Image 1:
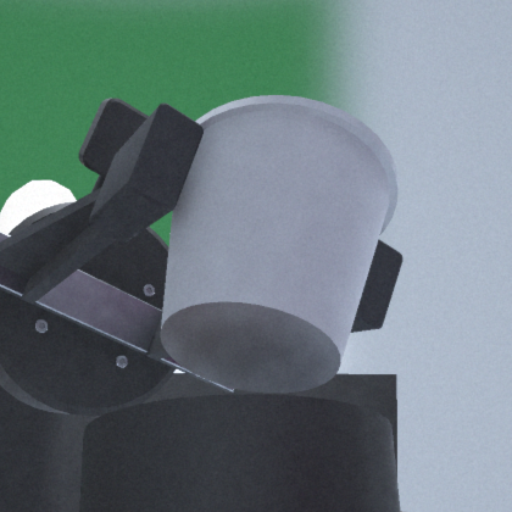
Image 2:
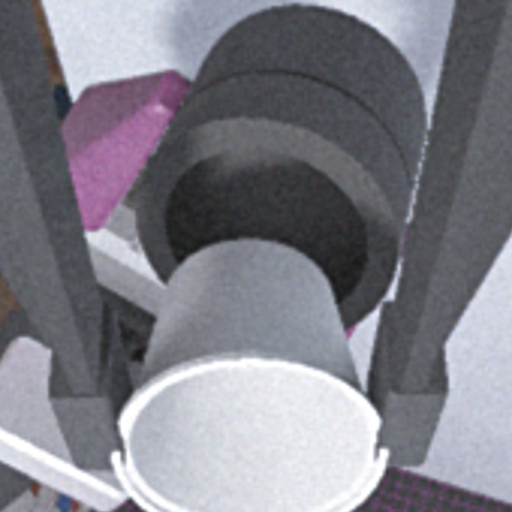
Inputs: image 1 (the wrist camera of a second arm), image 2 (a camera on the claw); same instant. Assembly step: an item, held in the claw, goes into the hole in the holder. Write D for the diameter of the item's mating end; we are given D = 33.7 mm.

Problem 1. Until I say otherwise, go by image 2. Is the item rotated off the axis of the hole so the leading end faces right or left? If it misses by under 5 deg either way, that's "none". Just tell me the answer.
Left

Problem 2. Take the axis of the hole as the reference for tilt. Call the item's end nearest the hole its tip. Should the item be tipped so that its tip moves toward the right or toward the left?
Its tip should move toward the right.

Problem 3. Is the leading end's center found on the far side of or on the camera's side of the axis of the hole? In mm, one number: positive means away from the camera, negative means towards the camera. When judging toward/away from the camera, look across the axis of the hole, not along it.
+4.9

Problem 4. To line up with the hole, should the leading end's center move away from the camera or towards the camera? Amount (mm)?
Towards, 4.9 mm

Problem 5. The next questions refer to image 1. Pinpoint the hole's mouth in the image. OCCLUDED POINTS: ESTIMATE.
(234,438)

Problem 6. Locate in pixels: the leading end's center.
(248,353)

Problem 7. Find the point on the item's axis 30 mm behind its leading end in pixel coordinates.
(273,226)

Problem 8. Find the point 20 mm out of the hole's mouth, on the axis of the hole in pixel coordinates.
(232,337)

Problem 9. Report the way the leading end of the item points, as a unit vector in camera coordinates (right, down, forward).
[-0.21, 0.89, -0.40]

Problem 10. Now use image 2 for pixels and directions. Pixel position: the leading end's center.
(248,307)

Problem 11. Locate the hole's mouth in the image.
(264,241)

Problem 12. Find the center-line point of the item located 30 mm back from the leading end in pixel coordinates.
(249,418)

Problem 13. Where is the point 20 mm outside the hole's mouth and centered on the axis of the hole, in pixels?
(241,303)

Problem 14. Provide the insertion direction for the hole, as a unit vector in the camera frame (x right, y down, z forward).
[0.22, -0.73, 0.64]

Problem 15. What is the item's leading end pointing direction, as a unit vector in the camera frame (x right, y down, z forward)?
[-0.02, -0.76, 0.65]

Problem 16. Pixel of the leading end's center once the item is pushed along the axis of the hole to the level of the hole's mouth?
(264,261)

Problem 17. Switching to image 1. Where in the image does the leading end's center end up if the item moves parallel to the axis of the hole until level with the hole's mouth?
(250,432)

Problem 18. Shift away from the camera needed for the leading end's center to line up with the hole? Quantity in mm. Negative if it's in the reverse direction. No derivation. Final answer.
+4.2

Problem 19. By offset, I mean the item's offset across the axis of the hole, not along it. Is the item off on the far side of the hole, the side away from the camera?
No
